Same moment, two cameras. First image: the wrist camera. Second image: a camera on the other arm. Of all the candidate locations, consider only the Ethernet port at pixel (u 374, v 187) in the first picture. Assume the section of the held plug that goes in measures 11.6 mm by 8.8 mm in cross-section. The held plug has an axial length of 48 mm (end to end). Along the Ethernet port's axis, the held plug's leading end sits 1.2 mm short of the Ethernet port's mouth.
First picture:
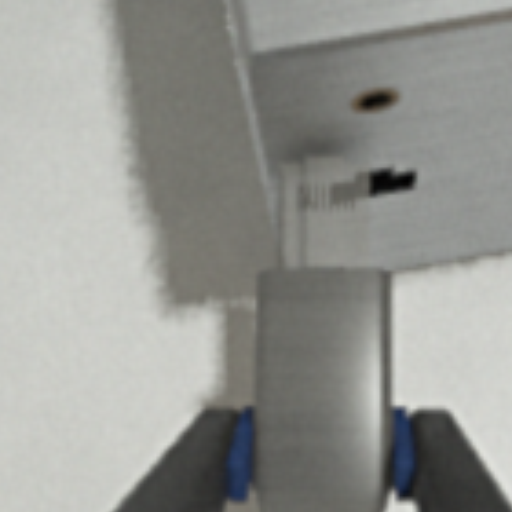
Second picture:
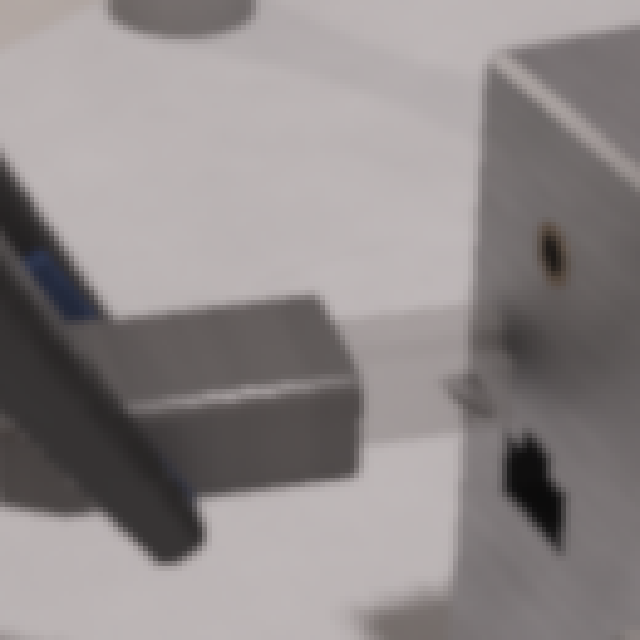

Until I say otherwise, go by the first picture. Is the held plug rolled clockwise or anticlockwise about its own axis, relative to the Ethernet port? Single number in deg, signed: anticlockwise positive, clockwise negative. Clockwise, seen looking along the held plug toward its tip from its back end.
0
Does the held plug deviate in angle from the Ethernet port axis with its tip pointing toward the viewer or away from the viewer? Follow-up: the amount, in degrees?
0°
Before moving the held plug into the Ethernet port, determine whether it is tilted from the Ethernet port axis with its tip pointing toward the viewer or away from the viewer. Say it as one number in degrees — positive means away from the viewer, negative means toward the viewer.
0
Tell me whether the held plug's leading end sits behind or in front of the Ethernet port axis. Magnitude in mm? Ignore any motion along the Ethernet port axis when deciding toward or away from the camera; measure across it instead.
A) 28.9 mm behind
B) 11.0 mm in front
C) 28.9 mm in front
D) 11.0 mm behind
B
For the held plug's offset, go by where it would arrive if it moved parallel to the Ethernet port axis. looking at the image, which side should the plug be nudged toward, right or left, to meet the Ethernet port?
right
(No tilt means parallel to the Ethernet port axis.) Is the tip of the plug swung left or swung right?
It's swung right.
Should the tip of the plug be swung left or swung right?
It should be swung left.
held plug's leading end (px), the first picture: (325, 171)
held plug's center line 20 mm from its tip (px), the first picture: (324, 318)
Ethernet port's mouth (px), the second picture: (533, 492)
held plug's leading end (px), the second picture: (495, 364)
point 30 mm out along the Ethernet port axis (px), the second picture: (241, 565)
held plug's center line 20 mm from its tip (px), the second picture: (287, 391)
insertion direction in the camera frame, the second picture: [0.91, -0.22, 0.34]
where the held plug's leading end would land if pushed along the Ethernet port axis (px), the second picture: (506, 361)
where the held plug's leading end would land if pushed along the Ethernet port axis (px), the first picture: (324, 163)
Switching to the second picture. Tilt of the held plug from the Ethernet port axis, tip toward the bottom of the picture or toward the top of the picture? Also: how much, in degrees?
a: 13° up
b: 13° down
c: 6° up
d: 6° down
d
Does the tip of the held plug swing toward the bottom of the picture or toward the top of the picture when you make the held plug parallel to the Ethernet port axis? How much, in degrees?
up, 6°
